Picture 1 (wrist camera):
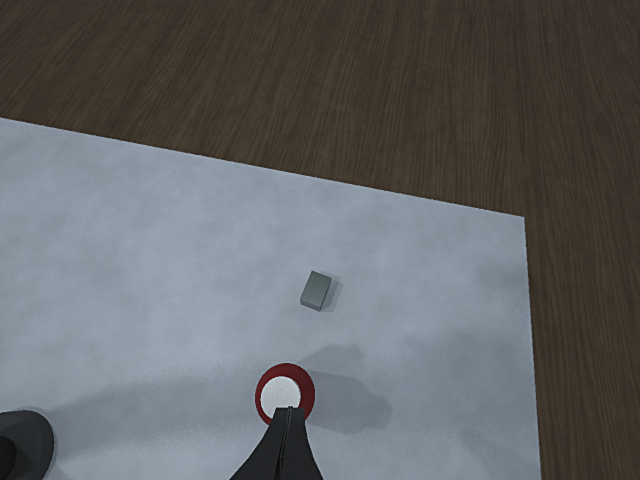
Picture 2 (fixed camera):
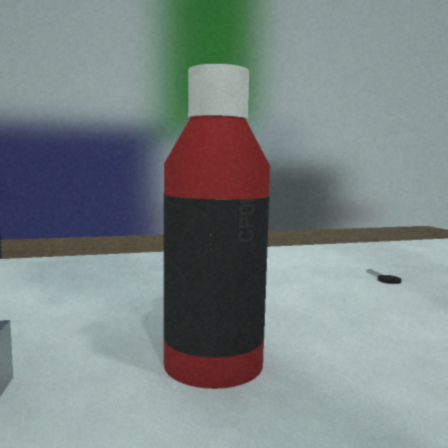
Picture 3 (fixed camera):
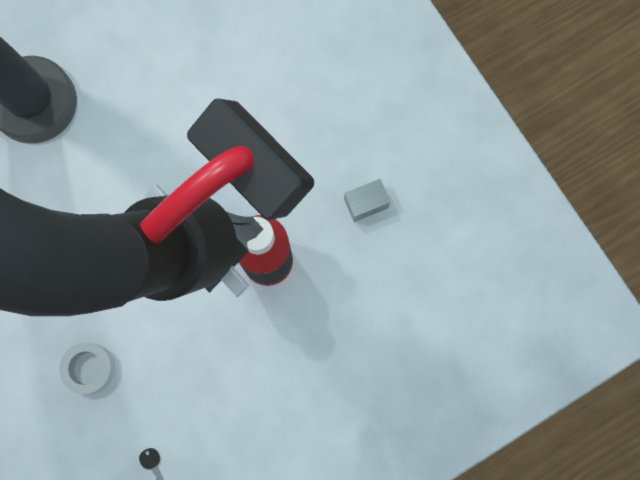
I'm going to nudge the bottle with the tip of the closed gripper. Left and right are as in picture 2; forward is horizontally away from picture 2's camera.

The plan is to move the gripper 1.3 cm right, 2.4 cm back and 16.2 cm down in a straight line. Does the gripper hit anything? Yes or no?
Yes
